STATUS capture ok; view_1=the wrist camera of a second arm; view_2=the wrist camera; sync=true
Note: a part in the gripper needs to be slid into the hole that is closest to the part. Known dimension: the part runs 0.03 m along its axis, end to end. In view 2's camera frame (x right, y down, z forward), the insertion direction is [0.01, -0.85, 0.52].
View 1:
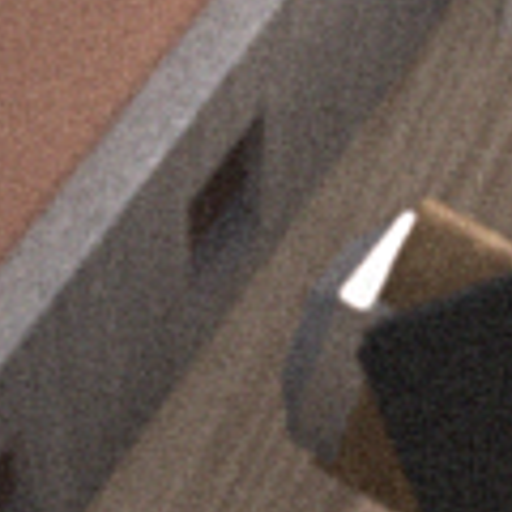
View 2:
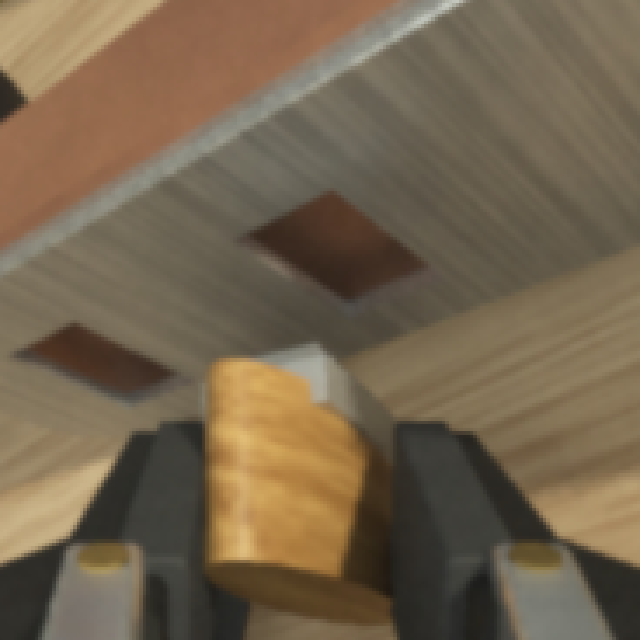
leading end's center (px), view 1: (314, 309)
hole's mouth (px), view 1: (226, 218)
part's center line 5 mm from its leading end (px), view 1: (349, 330)
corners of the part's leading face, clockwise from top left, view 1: (349, 242), (318, 328), (279, 375), (309, 290)
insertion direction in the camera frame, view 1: [-0.84, -0.44, 0.32]
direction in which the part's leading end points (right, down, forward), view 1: [-0.83, -0.49, 0.26]
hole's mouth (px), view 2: (341, 260)
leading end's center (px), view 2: (306, 372)
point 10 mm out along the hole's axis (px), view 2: (343, 320)
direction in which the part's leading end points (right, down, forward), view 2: [-0.02, -0.89, 0.46]
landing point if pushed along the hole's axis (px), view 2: (305, 274)
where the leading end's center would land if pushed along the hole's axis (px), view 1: (199, 252)

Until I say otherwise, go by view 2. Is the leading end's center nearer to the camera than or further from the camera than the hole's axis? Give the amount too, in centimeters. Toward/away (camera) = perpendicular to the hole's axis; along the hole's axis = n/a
0.36 cm further

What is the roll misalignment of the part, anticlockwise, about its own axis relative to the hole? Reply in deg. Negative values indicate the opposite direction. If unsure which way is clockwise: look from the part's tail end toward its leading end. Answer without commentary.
-14

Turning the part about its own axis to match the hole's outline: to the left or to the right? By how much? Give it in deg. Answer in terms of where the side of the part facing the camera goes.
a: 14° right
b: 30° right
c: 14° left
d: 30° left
c

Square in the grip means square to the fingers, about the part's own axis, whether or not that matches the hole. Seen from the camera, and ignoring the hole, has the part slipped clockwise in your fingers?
No

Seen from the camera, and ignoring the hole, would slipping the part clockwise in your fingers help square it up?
Yes

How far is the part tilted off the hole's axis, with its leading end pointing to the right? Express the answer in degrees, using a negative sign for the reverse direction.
-2

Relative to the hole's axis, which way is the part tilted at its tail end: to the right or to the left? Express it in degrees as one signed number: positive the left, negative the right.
-2

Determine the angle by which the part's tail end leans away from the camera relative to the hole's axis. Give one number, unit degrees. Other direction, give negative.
4
